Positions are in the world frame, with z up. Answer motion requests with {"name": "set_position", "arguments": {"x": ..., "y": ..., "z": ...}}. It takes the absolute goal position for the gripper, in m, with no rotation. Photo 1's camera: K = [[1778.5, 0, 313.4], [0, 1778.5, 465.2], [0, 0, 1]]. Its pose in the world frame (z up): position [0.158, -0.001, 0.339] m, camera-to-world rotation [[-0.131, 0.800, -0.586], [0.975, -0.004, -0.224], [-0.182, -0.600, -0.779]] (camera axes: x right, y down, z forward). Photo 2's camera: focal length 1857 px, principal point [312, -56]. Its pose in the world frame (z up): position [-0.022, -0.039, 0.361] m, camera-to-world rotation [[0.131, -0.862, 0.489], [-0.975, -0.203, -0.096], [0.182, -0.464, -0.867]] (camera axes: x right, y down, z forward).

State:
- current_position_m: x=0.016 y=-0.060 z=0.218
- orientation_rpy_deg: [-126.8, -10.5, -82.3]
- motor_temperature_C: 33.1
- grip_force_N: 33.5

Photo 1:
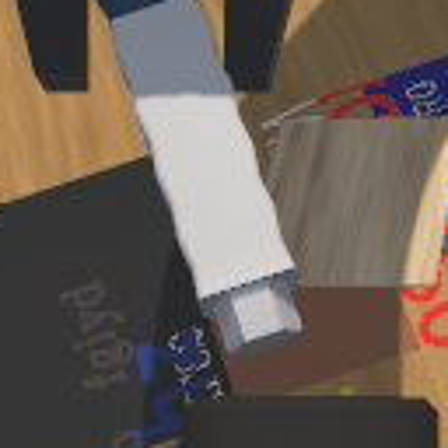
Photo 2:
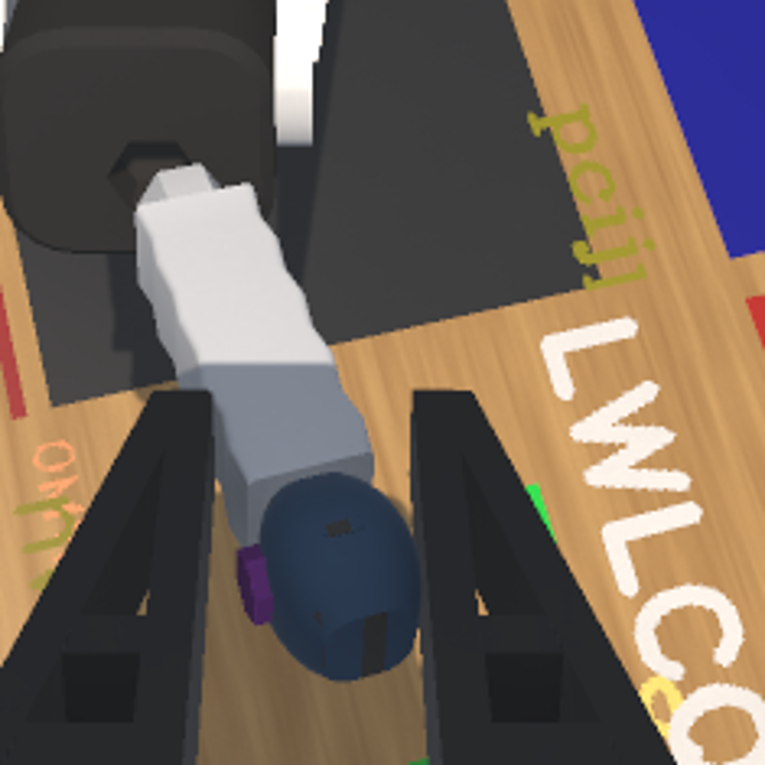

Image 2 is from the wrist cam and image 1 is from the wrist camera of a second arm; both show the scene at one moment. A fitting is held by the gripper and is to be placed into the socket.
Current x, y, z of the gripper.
x=0.016 y=-0.060 z=0.218

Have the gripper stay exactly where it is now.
{"name": "set_position", "arguments": {"x": 0.016, "y": -0.060, "z": 0.218}}

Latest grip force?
33.5 N
